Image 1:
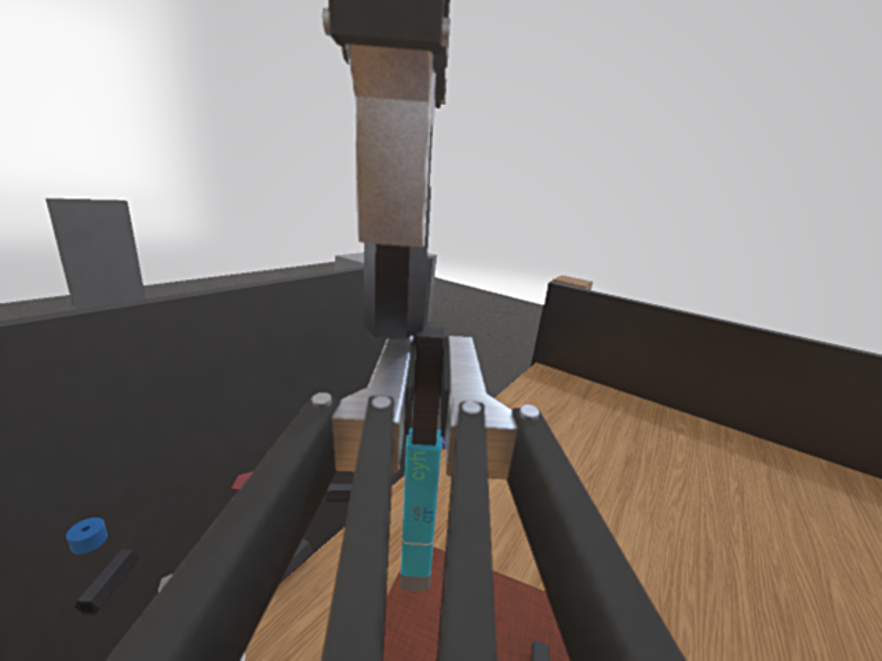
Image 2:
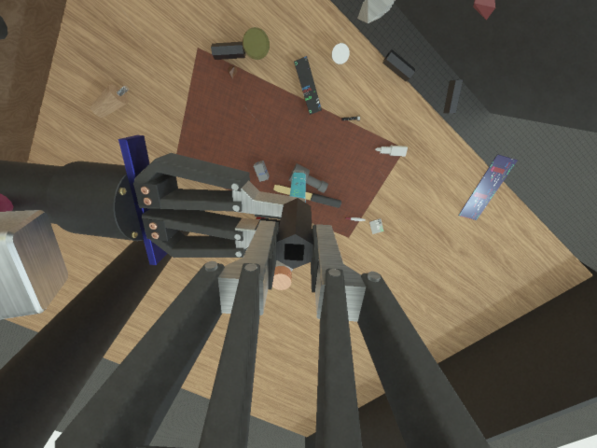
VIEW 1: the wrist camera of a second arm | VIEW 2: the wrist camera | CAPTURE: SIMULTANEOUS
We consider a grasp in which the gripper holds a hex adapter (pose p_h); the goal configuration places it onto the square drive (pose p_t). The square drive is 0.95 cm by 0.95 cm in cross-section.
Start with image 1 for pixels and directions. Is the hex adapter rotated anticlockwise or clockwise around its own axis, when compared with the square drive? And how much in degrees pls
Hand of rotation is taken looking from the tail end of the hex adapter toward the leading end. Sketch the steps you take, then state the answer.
Across its leading end, its midline runs from (365, 327) to (421, 330)
Matched to the square drive, that would run from (365, 327) to (421, 330)
So it's rolled about 0°
Answer: 0°
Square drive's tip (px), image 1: (431, 331)
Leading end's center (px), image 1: (393, 329)
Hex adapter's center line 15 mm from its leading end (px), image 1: (394, 287)
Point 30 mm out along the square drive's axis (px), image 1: (436, 245)
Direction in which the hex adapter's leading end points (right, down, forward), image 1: [-0.07, 0.93, 0.36]
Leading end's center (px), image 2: (296, 212)
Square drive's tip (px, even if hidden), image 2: (295, 229)
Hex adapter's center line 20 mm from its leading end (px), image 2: (295, 226)
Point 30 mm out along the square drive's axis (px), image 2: (293, 254)
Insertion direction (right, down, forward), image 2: [0.02, -0.46, 0.89]
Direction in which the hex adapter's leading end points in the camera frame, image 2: [0.02, -0.46, 0.89]
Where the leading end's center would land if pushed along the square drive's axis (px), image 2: (296, 212)
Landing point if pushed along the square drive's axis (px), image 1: (393, 329)
